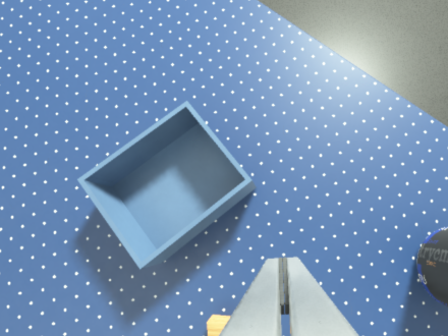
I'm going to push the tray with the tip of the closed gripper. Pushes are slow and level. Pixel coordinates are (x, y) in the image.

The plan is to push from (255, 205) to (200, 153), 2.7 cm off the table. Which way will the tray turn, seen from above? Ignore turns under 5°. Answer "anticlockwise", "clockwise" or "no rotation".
anticlockwise
